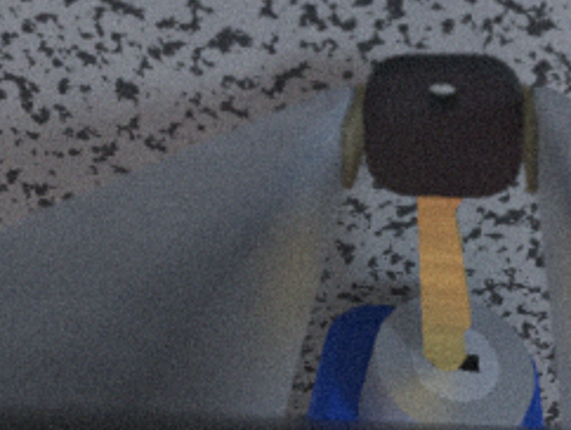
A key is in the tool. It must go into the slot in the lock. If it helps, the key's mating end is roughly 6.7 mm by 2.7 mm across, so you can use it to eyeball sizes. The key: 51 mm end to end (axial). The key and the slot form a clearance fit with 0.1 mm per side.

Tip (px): [448, 362]
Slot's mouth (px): [455, 360]
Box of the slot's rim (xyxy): [431, 347, 479, 373]
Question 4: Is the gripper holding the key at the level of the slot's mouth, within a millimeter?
Yes
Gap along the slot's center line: 0 mm
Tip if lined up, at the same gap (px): [456, 358]
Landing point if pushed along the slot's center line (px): [448, 364]
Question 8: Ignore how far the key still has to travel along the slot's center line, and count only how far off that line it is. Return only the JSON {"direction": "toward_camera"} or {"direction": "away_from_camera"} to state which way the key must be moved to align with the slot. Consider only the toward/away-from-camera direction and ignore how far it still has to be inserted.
{"direction": "away_from_camera"}
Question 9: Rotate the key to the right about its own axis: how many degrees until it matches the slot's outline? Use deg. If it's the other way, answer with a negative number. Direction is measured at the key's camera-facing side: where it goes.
3
